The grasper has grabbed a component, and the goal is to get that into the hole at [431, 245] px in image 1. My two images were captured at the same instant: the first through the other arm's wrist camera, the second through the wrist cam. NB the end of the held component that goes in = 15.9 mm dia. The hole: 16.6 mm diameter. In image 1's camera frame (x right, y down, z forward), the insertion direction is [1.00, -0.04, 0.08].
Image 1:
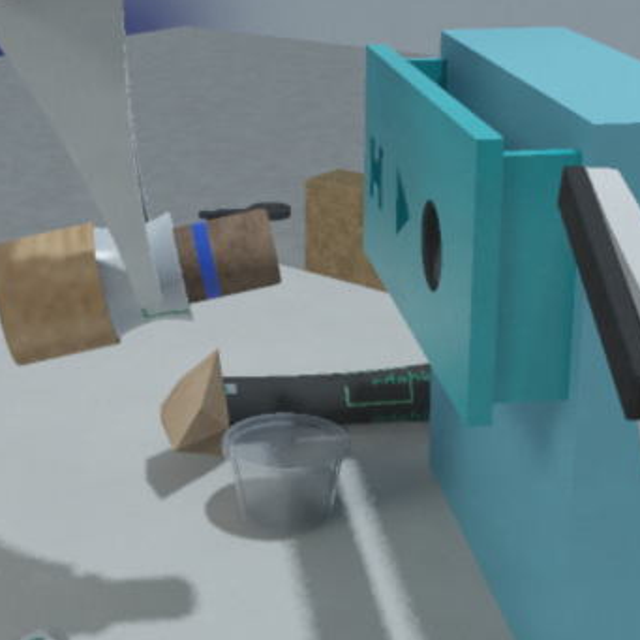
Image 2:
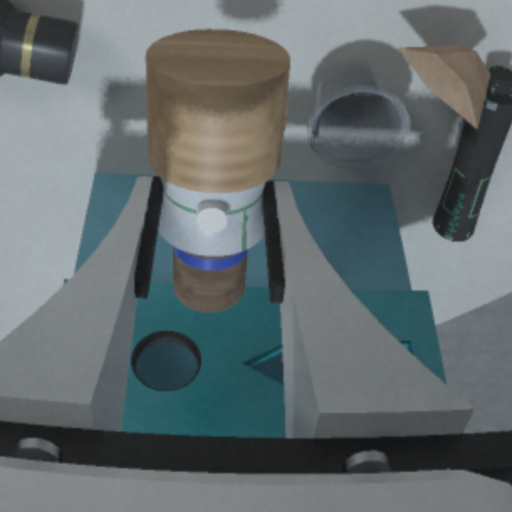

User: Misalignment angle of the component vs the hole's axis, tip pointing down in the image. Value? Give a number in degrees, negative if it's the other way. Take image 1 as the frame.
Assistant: -10

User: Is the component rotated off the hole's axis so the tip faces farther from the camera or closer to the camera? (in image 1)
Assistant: closer

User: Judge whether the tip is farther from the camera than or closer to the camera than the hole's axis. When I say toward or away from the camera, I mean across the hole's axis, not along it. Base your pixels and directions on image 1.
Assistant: farther

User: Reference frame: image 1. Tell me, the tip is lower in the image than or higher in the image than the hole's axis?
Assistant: higher
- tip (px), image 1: (273, 245)
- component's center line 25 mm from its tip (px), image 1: (153, 272)
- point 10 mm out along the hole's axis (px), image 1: (381, 247)
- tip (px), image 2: (208, 288)
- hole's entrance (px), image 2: (166, 360)
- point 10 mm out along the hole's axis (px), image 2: (164, 340)
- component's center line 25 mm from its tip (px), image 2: (212, 196)
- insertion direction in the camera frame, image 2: [-0.01, 0.68, 0.73]
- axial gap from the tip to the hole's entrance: 30 mm
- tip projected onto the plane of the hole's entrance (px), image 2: (206, 355)
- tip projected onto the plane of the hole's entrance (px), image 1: (419, 240)
